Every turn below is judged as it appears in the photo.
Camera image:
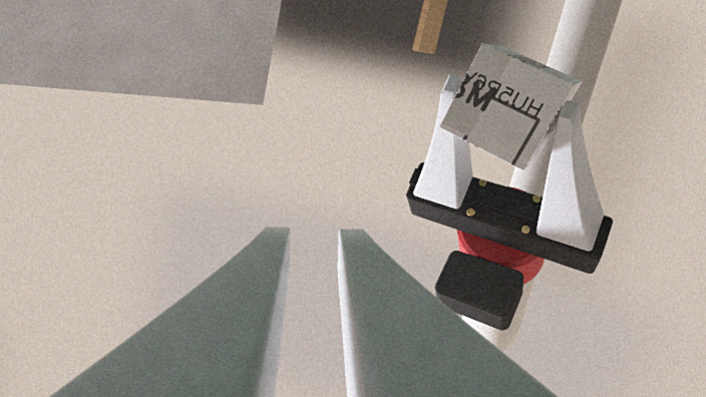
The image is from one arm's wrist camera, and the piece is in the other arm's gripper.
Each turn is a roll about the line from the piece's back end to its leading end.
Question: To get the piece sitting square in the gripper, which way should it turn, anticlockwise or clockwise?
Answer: anticlockwise
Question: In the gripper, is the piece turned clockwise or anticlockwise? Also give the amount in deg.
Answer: clockwise, 13°
